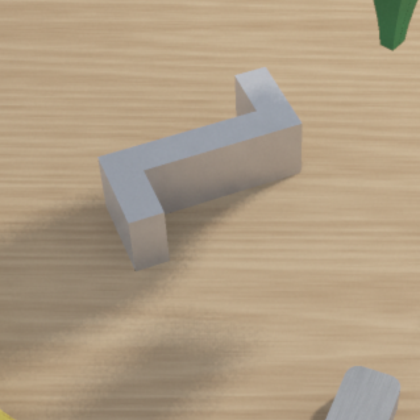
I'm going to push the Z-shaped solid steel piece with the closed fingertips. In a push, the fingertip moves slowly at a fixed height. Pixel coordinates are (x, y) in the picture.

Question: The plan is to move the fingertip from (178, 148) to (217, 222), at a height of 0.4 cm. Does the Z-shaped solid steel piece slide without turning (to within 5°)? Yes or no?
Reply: No
